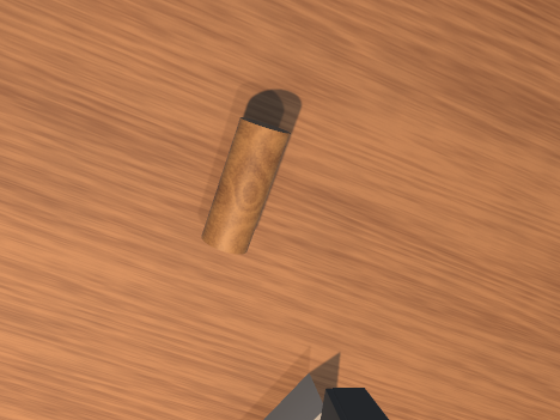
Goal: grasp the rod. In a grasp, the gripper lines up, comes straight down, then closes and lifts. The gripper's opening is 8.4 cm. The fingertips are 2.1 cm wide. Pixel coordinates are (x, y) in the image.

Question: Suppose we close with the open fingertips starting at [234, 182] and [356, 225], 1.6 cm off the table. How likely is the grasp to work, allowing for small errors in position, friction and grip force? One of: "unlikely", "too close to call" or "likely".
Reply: unlikely
